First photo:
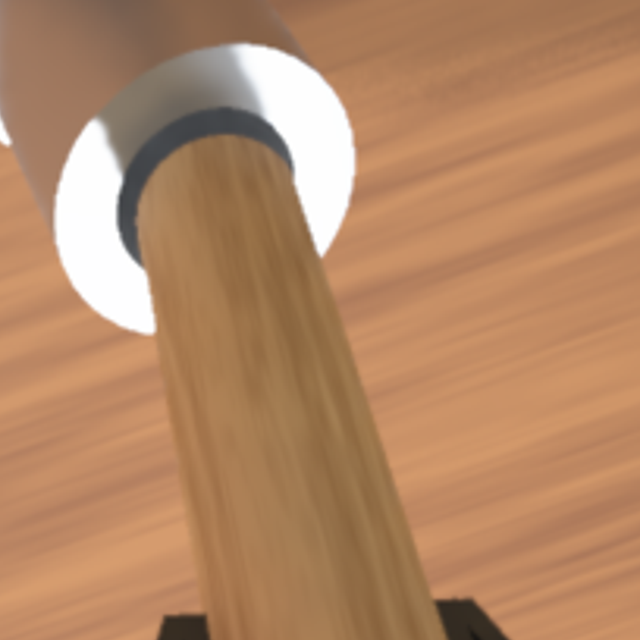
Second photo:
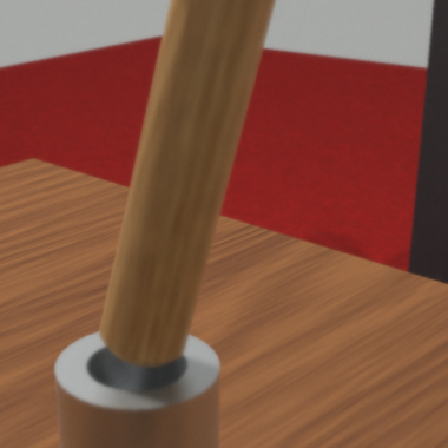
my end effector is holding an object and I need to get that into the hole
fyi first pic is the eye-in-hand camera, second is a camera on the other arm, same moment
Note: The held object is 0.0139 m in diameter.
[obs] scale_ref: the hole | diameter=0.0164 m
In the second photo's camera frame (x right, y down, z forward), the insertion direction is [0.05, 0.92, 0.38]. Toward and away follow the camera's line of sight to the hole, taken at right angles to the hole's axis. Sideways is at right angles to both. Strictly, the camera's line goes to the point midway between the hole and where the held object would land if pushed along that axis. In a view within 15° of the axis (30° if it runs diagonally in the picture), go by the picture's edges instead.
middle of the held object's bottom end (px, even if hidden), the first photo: (216, 207)
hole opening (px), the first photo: (205, 199)
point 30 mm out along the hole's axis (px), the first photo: (320, 401)
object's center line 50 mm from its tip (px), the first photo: (295, 528)
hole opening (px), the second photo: (136, 364)
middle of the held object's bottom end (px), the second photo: (139, 350)
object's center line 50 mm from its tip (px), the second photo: (213, 39)
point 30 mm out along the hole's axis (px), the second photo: (130, 188)
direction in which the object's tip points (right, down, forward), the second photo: [-0.18, 0.91, 0.38]
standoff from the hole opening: 3.0 mm
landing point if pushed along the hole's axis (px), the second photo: (139, 366)
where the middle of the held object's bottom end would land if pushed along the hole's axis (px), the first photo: (206, 189)

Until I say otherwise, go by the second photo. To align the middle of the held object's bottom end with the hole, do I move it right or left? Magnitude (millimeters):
left, 0.5 mm

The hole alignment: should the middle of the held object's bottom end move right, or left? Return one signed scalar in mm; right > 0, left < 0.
-0.5

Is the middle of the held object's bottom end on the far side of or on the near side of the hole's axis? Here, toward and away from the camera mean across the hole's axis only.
near side

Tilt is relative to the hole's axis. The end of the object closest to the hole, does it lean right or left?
It leans left.

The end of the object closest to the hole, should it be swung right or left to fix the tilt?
It should be swung right.

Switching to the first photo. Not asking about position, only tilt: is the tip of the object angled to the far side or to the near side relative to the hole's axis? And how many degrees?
far side, 12 deg

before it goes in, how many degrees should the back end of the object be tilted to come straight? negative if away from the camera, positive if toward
-12°
